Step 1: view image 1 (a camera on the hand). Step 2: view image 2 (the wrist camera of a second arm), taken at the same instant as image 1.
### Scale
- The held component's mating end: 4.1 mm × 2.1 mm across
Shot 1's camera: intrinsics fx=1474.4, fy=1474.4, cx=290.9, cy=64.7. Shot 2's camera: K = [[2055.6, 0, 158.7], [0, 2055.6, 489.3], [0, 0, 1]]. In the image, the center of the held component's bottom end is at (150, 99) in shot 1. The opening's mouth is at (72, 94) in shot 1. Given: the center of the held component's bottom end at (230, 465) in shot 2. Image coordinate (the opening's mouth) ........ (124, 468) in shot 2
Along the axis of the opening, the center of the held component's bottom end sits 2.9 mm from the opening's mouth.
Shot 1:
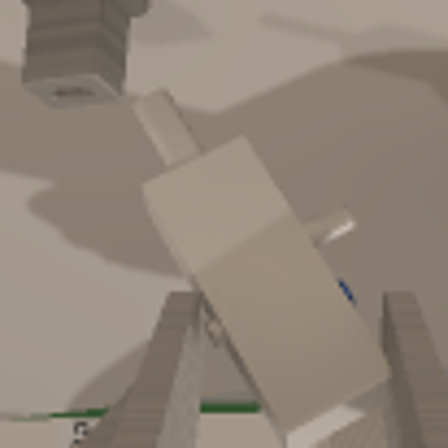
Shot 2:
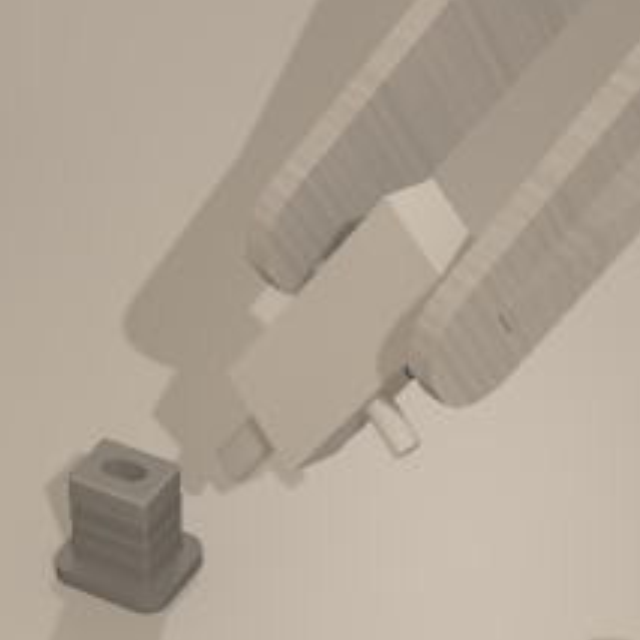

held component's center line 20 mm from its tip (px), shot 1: (241, 249)
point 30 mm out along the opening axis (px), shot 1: (45, 371)
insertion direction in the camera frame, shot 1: [0.03, -0.91, 0.41]
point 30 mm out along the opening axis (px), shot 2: (110, 212)
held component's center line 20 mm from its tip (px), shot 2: (331, 361)
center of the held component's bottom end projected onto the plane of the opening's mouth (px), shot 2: (230, 487)
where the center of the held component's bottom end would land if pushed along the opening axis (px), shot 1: (152, 73)

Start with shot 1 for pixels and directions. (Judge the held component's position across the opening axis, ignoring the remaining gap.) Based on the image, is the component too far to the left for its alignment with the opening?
No

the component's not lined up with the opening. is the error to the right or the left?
to the right

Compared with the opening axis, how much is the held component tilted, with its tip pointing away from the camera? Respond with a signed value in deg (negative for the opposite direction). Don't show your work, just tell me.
15.5

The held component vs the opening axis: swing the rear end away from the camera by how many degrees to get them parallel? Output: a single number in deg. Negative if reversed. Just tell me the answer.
15.5

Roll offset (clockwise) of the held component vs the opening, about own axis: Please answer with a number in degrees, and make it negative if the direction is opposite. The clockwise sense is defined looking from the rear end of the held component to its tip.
20.3

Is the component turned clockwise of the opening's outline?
Yes.

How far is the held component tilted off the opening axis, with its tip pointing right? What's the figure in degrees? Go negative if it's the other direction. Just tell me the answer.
-28.9

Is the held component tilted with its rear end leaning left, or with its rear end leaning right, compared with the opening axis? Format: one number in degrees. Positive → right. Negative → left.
28.9

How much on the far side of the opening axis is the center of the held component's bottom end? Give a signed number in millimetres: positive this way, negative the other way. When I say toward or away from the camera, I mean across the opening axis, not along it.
-7

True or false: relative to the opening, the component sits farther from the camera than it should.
False
